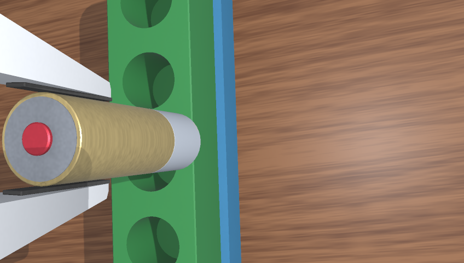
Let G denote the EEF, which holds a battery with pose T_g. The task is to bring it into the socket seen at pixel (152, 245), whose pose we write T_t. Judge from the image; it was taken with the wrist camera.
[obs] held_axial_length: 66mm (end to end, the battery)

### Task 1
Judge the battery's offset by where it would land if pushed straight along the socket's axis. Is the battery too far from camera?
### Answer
No
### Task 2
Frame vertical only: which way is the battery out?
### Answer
Toward the top
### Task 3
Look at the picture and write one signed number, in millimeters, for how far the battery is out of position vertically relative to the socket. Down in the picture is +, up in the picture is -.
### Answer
-31.9 mm
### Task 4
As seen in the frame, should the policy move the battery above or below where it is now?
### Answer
Below
